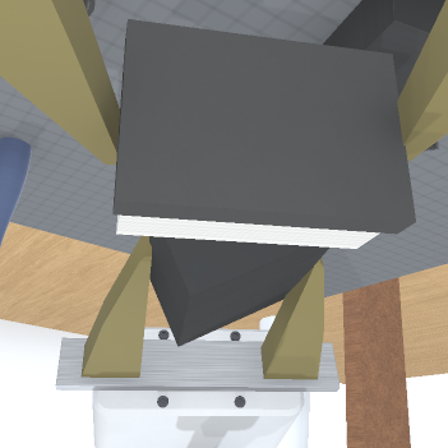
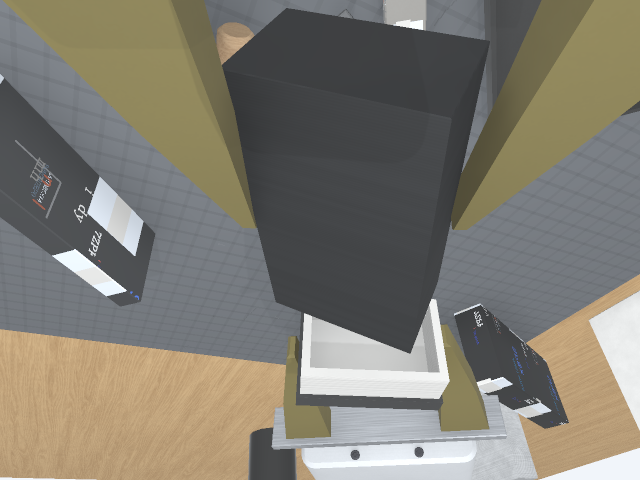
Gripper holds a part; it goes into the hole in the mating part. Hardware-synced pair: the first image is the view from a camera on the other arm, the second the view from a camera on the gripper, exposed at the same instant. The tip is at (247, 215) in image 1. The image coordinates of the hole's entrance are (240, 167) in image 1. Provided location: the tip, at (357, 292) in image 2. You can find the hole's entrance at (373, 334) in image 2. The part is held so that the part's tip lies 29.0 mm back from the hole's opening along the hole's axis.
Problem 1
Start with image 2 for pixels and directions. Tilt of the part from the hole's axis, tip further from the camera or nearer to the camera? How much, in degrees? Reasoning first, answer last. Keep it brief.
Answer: Tip at (357, 292)
50 mm back along its center line: (356, 185)
If it were straight, that would be at (377, 183)
The difference has a component of 5.5 px nearer to the camera
At about 2.55 px/mm, that's 5.5 / 2.55 = 2.2 mm
Its tail end leans asin(2.2 / 50) = 3° that way, so its tip points further from the camera
=> 3° further
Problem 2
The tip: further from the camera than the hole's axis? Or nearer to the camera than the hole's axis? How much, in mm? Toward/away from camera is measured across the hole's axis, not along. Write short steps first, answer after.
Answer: Image 2: tip at (357, 292), hole at (373, 334)
Image 1: tip at (247, 215), hole at (240, 167)
Let g be the gap along the axis, d the offset away from image 2's camera, and s the offset to the right in image 2
s ≈ -9.1 mm
In image 2 it looks 12.0 mm out along the axis: 0.52 g + 0.86 d + 0.04 s = 12.0
In image 1 it looks 10.2 mm out along the axis: 0.47 g - 0.65 d + 0.59 s = 10.2
Solving: g = 28.9 mm, d = -3.1 mm
=> 3.1 mm nearer
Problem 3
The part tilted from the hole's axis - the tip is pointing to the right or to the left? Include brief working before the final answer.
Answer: Tip at (357, 292)
50 mm back along its center line: (356, 185)
If it were straight, that would be at (377, 183)
The difference has a component of 20.4 px to the left
At about 3.81 px/mm, that's 20.4 / 3.81 = 5.4 mm
Its tail end leans asin(5.4 / 50) = 6° that way, so its tip points to the right
=> Right
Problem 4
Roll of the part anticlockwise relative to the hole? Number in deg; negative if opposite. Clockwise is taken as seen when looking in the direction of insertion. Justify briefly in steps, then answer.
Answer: Across its tip, its midline runs from (295, 270) to (424, 316)
Matched to the hole, that would run from (287, 294) to (427, 291)
So it's rolled about 24° clockwise
=> -24
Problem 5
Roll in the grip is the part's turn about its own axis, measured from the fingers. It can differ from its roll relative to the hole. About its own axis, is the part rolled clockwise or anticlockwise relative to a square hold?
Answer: Clockwise
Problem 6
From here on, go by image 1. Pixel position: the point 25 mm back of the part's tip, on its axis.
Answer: (236, 243)
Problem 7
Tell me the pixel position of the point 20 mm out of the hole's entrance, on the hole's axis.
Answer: (221, 198)
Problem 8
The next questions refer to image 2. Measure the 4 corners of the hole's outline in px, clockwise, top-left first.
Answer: (312, 299), (429, 305), (439, 372), (309, 367)
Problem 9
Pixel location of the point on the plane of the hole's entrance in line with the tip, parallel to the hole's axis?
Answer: (349, 335)
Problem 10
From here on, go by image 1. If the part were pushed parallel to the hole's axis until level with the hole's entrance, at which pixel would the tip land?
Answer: (279, 174)
